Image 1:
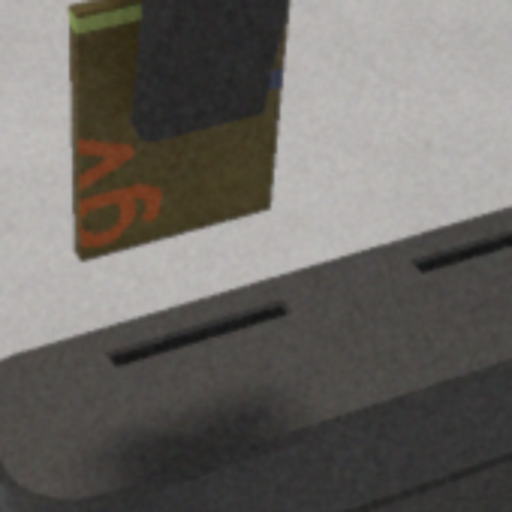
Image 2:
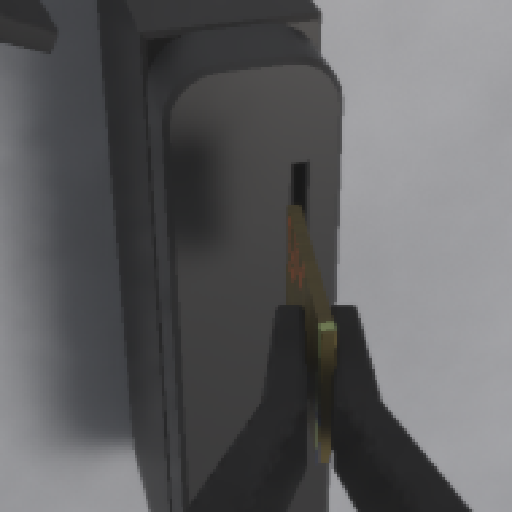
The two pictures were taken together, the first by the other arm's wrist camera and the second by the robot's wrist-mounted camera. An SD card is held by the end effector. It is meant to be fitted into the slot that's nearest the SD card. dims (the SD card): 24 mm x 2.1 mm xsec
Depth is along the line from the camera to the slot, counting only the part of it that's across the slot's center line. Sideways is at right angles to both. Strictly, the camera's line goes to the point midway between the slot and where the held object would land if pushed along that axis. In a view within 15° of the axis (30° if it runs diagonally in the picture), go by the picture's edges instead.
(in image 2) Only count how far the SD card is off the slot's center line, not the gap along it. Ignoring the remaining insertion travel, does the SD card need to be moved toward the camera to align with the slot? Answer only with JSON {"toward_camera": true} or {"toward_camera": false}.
{"toward_camera": false}

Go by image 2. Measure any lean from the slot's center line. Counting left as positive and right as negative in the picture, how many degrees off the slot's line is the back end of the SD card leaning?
7.3°

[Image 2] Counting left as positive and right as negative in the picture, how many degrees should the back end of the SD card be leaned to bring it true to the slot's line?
-7.3°

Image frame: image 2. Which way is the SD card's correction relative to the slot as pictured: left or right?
Right
